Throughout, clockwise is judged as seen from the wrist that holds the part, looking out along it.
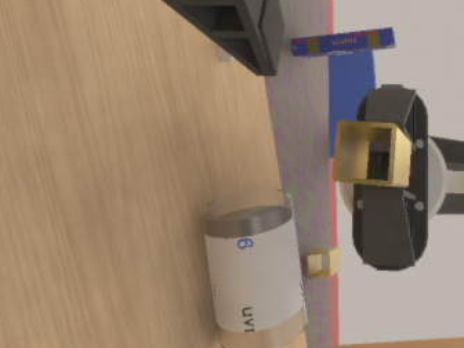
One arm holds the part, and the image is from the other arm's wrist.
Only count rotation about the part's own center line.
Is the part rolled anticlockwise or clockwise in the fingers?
anticlockwise

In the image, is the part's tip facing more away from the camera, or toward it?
toward

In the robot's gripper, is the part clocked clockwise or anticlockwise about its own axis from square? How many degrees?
anticlockwise, 3 deg
